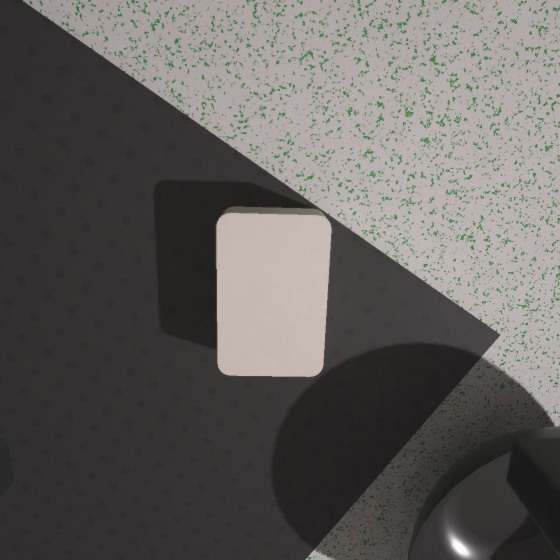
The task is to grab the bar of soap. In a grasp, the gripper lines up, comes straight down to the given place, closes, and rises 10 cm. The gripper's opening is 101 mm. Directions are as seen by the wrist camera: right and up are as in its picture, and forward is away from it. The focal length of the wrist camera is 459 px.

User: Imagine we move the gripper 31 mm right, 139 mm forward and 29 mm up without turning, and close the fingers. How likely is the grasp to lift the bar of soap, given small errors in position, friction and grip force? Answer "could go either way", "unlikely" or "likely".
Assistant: unlikely
